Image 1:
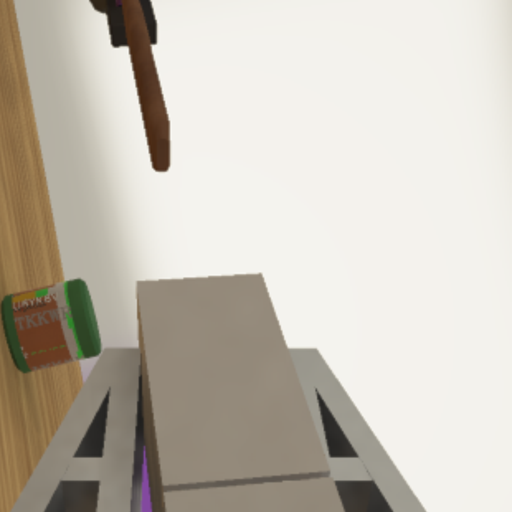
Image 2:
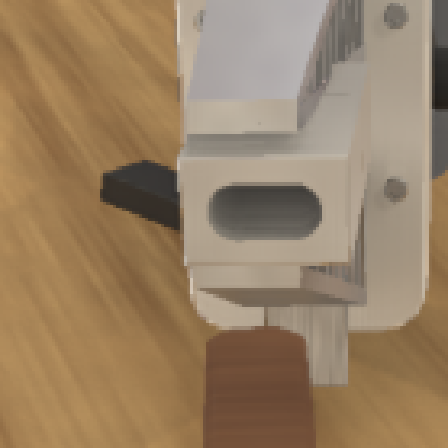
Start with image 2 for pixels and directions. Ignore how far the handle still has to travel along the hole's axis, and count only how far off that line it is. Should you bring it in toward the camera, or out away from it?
Out away from it

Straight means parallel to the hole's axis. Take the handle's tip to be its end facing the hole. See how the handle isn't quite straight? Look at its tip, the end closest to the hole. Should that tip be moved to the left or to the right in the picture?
Right

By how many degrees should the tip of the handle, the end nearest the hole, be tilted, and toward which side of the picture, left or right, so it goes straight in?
7° to the right

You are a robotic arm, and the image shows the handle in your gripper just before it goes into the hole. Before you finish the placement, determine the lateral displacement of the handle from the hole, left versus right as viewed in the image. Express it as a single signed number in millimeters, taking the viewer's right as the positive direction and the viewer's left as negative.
+4 mm

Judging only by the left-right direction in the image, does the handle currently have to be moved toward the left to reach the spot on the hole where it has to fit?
Yes

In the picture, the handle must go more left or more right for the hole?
More left
